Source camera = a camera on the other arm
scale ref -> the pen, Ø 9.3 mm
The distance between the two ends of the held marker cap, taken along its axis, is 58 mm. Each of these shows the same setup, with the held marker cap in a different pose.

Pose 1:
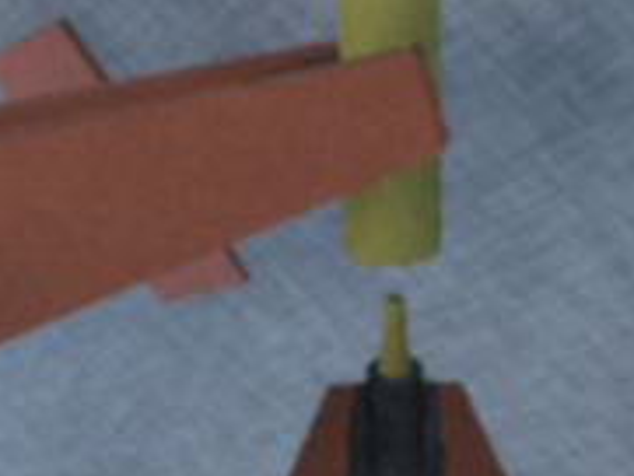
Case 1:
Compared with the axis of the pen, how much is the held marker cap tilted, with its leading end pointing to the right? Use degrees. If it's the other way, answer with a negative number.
0

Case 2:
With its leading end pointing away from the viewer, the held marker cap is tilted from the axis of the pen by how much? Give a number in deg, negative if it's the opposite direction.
0

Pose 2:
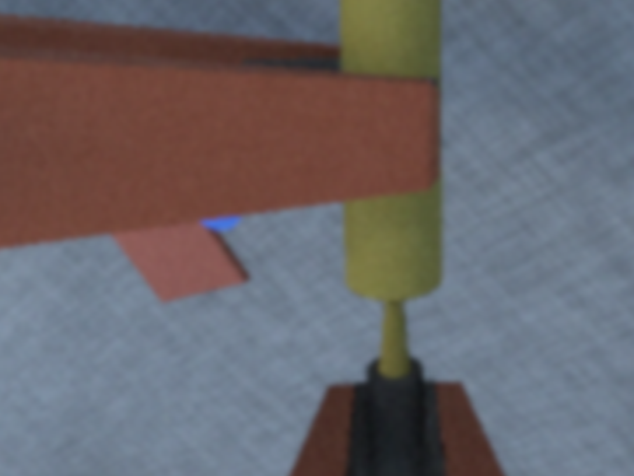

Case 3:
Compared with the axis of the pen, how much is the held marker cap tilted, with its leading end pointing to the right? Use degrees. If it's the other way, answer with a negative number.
0

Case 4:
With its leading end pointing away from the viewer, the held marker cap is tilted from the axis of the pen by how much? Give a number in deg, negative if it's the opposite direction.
0

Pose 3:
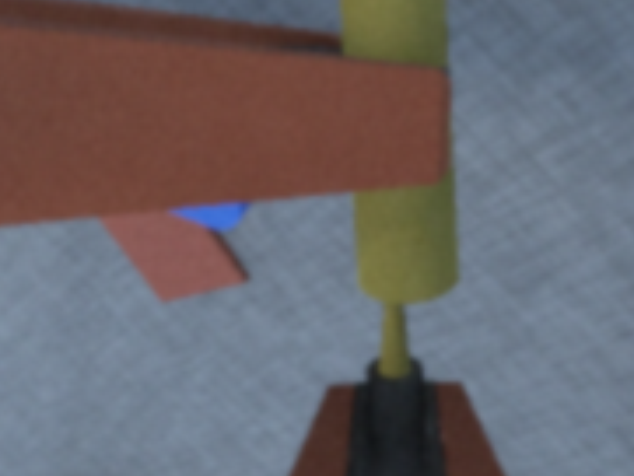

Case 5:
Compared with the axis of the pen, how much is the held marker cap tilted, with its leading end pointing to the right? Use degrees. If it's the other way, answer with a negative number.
3

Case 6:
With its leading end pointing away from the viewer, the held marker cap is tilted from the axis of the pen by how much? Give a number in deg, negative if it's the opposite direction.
2

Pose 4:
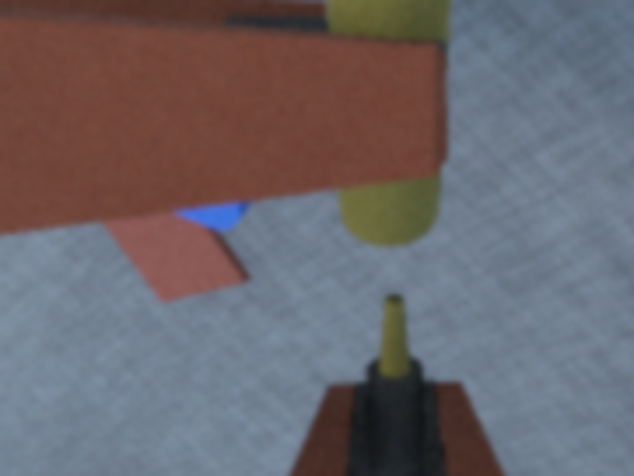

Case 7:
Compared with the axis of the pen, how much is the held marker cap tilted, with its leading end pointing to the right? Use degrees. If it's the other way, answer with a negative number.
-1

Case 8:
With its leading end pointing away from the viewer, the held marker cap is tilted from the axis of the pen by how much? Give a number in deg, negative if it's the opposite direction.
32

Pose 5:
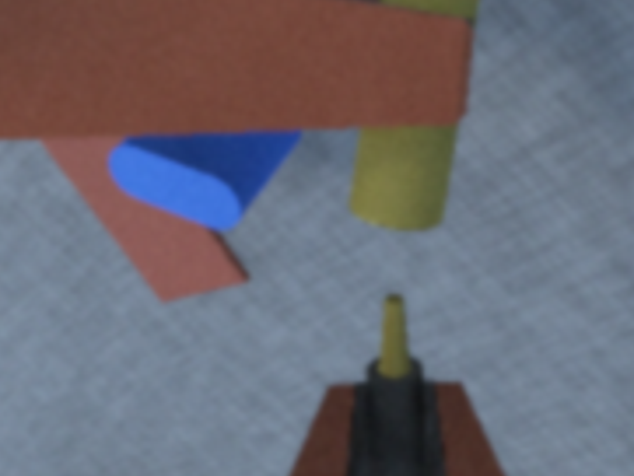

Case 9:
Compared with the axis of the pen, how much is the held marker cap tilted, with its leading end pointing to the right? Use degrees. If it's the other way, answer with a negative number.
-10

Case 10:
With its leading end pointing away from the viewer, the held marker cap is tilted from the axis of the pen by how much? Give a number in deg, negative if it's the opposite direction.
0

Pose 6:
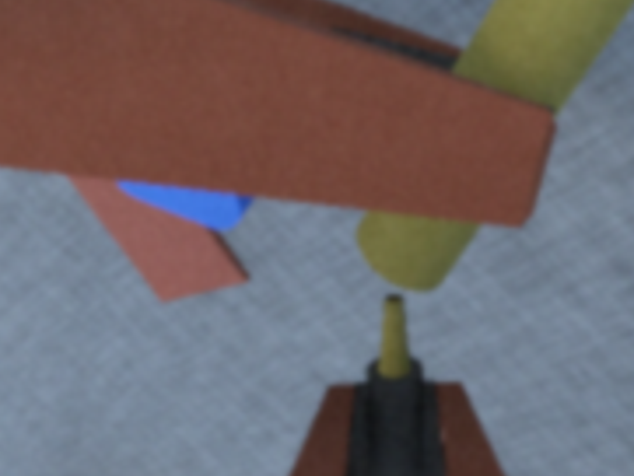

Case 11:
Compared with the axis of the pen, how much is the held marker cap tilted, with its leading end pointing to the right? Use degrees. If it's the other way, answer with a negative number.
-27

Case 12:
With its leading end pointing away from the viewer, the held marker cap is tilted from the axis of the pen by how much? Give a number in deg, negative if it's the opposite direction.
20

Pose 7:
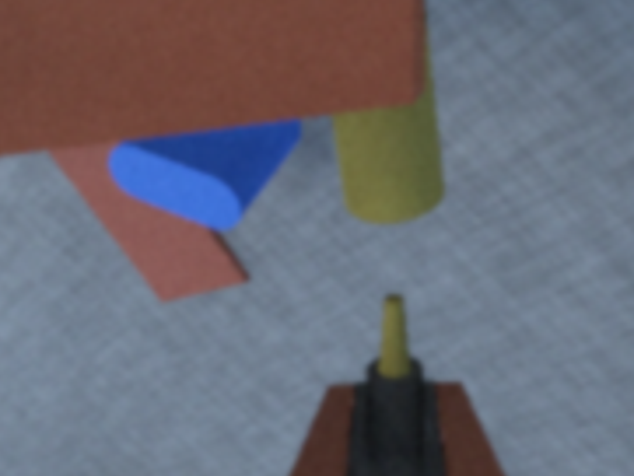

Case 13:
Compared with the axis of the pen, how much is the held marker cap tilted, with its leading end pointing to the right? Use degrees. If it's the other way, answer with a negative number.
6

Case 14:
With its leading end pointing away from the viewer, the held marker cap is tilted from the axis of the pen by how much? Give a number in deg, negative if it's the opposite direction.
12

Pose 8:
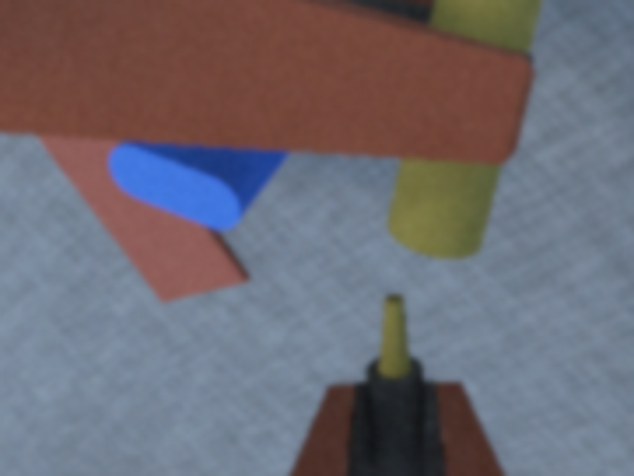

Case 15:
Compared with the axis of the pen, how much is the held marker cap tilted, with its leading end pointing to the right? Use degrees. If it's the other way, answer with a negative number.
-12

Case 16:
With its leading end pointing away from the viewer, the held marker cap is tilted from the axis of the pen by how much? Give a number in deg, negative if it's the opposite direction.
7
